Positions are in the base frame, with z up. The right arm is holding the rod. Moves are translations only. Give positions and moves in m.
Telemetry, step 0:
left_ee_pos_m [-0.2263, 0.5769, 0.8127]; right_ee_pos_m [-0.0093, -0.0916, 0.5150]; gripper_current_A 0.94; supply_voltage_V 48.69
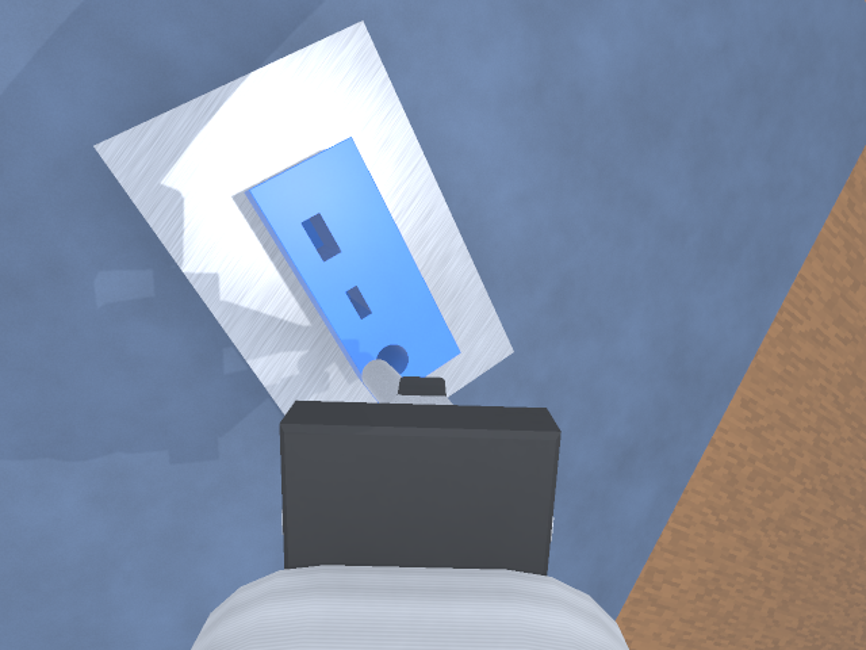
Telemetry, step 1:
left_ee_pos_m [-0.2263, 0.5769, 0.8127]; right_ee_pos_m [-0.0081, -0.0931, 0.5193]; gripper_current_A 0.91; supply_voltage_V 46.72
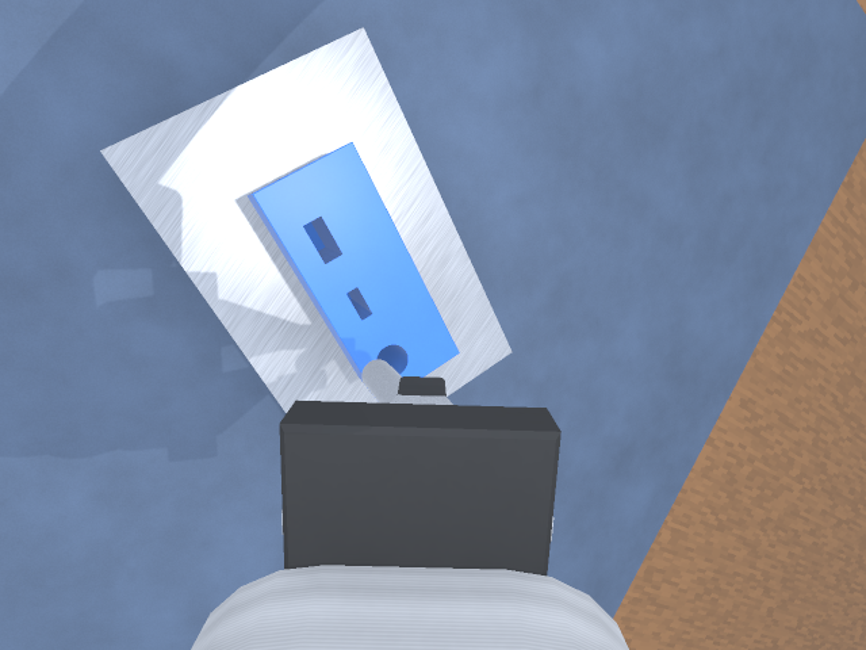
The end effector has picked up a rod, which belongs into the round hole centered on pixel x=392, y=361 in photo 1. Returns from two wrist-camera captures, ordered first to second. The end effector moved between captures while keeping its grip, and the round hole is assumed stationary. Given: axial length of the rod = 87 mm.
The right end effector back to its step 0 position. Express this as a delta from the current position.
[-0.0012, 0.0015, -0.0043]
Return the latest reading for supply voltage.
46.72 V
